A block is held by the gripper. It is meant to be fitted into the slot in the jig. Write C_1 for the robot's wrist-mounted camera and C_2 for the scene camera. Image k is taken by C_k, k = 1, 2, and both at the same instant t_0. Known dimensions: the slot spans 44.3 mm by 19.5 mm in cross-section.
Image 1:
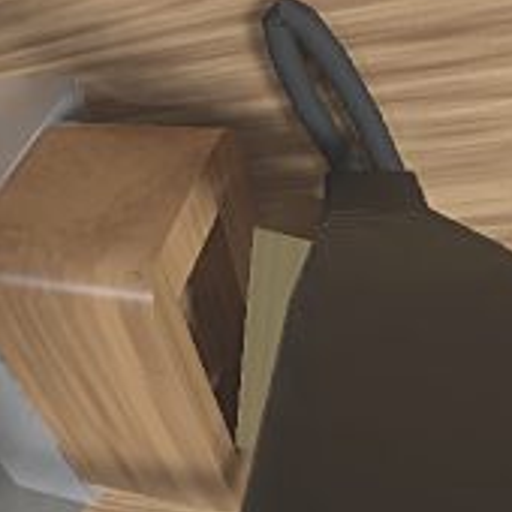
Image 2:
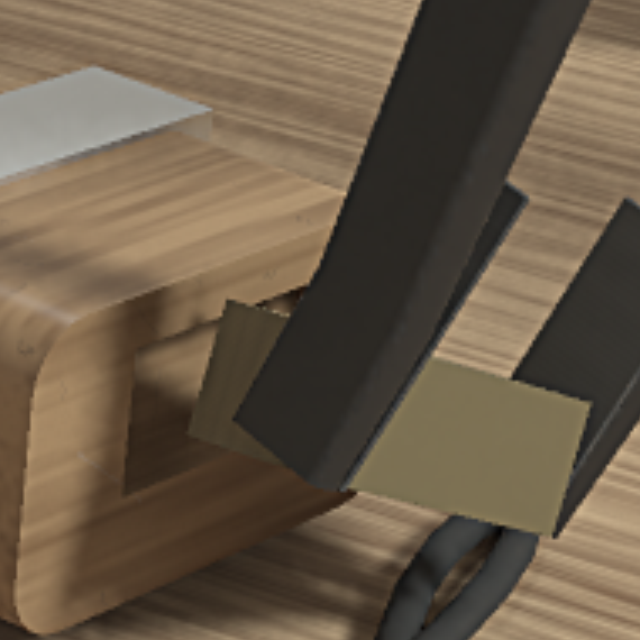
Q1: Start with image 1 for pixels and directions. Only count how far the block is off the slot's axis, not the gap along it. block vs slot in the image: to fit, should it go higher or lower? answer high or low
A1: low
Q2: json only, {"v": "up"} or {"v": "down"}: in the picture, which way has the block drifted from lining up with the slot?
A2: {"v": "up"}
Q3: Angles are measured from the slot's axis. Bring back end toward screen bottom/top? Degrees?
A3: Toward screen top, 9°
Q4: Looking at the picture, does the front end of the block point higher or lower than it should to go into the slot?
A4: higher
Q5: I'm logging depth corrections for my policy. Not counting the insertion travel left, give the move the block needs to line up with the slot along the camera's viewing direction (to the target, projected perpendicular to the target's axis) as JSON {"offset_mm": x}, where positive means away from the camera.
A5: {"offset_mm": 4}
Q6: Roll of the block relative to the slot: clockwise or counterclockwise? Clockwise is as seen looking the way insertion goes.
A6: Clockwise
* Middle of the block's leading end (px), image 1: [264, 322]
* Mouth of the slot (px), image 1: [228, 343]
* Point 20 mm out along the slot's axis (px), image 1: [340, 356]
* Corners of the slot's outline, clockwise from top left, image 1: [218, 211], [265, 373], [237, 455], [177, 300]
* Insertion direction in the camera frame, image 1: [-0.97, -0.05, 0.25]
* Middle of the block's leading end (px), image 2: [317, 395]
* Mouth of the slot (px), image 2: [244, 378]
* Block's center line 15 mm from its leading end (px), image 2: [408, 424]
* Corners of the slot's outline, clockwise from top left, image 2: [136, 348], [361, 263], [344, 405], [121, 498]
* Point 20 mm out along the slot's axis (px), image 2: [374, 431]
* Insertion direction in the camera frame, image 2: [-0.73, -0.29, 0.62]
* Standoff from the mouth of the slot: 7 mm
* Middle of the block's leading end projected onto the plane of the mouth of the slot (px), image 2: [270, 376]
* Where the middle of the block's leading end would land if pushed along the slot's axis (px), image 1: [223, 317]
